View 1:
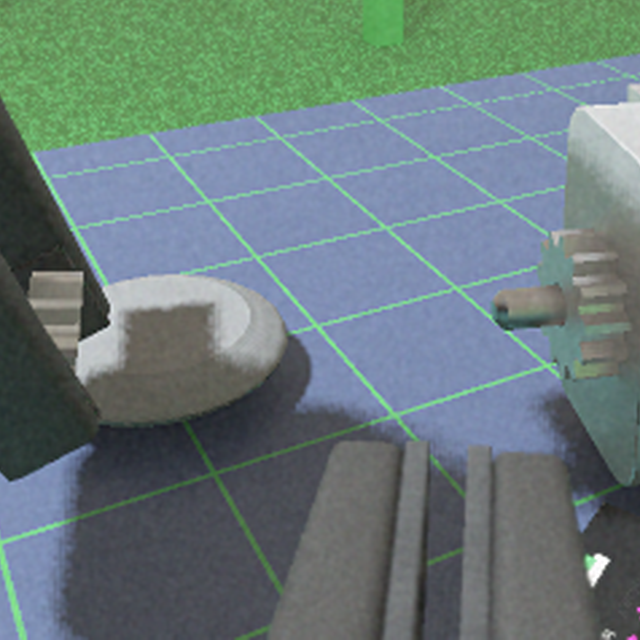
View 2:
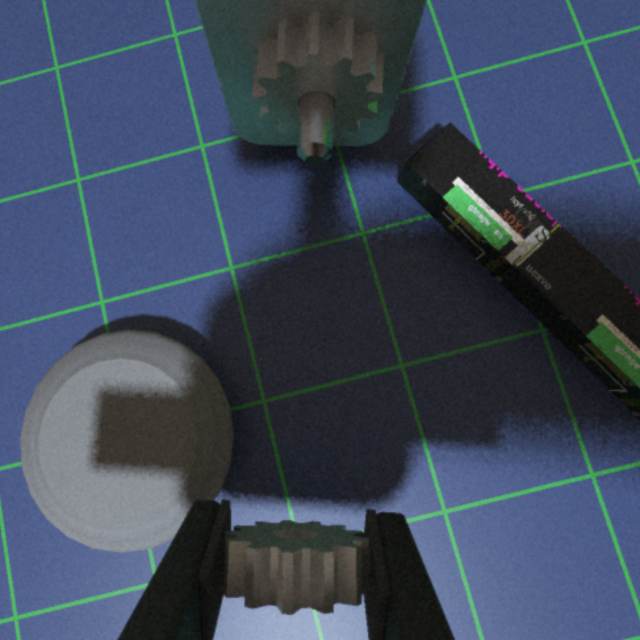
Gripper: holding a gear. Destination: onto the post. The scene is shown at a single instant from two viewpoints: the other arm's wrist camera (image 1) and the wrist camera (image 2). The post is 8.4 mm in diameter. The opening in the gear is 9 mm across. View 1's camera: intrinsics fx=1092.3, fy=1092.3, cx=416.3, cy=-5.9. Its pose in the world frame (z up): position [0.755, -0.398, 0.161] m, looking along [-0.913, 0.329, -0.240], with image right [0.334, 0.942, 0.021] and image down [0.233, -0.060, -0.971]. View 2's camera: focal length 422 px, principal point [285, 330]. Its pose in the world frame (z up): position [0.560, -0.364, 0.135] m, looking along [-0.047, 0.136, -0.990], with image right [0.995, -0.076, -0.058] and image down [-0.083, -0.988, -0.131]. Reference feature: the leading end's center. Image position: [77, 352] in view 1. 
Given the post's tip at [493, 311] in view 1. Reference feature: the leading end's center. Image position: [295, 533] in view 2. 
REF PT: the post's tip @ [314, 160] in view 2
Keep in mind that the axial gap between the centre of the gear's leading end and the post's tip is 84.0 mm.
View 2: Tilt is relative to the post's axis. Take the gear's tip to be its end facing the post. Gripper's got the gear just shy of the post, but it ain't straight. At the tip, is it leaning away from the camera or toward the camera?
Away
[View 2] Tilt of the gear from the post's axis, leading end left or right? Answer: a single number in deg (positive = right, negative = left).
-2
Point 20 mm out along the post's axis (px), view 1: [400, 320]
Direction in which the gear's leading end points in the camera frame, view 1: [0.96, 0.07, 0.27]
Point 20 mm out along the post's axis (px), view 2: [310, 242]
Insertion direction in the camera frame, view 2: [0.05, -0.99, 0.13]
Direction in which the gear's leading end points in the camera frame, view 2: [0.02, -0.97, 0.24]
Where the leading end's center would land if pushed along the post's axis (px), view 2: [311, 161]
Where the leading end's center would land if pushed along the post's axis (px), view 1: [492, 312]
